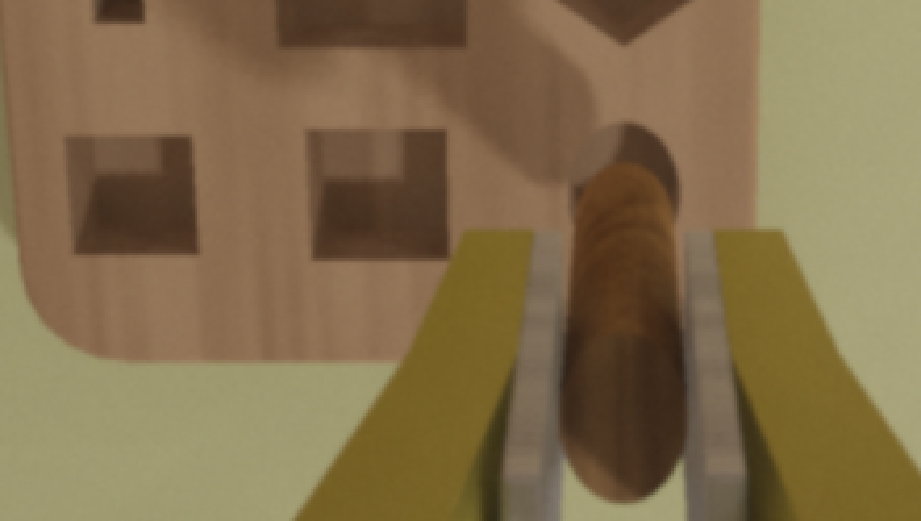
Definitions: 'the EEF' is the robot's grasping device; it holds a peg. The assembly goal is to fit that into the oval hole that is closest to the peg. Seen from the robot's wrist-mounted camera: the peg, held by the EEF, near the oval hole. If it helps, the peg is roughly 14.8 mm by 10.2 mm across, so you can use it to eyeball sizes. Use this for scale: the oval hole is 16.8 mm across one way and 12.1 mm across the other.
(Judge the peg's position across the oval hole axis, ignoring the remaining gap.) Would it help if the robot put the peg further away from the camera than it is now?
Yes
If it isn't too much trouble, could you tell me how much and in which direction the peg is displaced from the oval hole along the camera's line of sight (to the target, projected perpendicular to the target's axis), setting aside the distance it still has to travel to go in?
1.0 mm toward the camera
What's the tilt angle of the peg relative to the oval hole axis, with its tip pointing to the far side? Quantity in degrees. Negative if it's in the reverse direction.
-0.1
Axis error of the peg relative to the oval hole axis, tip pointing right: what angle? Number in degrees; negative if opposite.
0.1
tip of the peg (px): [624, 231]
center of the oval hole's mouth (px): [623, 195]
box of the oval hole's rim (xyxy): [568, 122, 679, 266]
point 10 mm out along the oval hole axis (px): [623, 232]
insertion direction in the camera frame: [0.00, -0.22, 0.98]
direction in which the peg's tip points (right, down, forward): [0.00, -0.22, 0.98]
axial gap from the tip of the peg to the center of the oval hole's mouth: 11.9 mm
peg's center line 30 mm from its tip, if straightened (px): [624, 378]
